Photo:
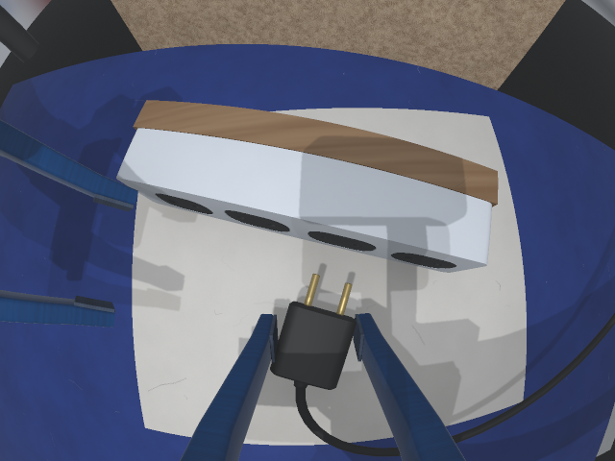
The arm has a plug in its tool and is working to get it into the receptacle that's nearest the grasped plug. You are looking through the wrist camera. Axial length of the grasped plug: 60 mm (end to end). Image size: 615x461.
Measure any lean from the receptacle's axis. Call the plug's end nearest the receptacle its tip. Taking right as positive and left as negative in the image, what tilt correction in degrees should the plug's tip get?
-3°
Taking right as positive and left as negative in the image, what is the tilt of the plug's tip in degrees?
3°
